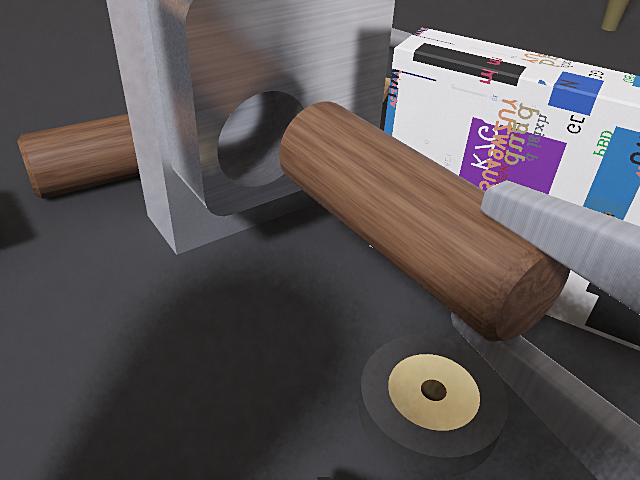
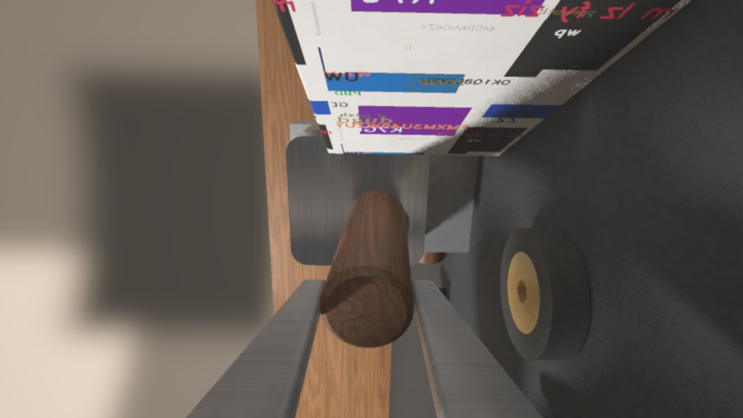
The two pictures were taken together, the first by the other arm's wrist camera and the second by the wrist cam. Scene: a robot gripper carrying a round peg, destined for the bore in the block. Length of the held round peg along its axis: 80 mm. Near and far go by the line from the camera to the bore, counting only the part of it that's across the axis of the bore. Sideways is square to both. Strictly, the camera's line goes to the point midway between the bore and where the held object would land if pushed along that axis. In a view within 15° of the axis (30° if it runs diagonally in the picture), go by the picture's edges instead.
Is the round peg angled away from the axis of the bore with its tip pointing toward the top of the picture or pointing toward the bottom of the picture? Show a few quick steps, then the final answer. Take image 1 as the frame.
Tip at [313, 141]
50 mm back along its center line: [432, 224]
If it were straight, that would be at [430, 233]
The difference has a component of 7.4 px toward the top of the picture
At about 4.27 px/mm, that's 7.4 / 4.27 = 1.7 mm
Its tail end leans asin(1.7 / 50) = 2° that way, so its tip points toward the bottom of the picture
Answer: down
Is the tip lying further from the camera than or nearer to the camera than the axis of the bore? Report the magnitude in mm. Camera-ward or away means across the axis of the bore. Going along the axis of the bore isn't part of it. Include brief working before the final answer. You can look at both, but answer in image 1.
Image 1: tip at [313, 141], bore at [264, 141]
Image 2: tip at [377, 215], bore at [380, 228]
Let g be the gap along the axis, d the offset away from image 1's camera, and s the offset downward in image 1
s ≈ -8.9 mm
In image 1 it looks 10.9 mm out along the axis: 0.66 g + 0.75 d + 0.03 s = 10.9
In image 2 it looks -6.1 mm out along the axis: 0.36 g - 0.58 d + 0.73 s = -6.1
Solving: g = 10.4 mm, d = 5.8 mm
Answer: further, 5.8 mm
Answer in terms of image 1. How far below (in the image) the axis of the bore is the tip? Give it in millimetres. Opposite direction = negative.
-8.9
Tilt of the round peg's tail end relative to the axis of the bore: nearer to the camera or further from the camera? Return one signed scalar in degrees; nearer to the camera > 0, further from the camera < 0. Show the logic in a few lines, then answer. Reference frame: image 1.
Tip at [313, 141]
50 mm back along its center line: [432, 224]
If it were straight, that would be at [430, 233]
The difference has a component of 4.3 px nearer to the camera
At about 2.18 px/mm, that's 4.3 / 2.18 = 2.0 mm
Its tail end leans asin(2.0 / 50) = 2° that way, so its tip points further from the camera
Answer: 2
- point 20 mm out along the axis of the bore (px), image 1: [301, 172]
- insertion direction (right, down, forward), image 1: [-0.56, -0.55, 0.62]
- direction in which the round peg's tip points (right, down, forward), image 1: [-0.56, -0.51, 0.65]
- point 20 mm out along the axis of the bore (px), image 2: [381, 244]
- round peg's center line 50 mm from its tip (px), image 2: [371, 263]
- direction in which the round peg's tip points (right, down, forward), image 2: [0.05, -0.30, 0.95]
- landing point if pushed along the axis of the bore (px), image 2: [377, 208]
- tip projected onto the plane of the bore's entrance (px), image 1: [294, 126]
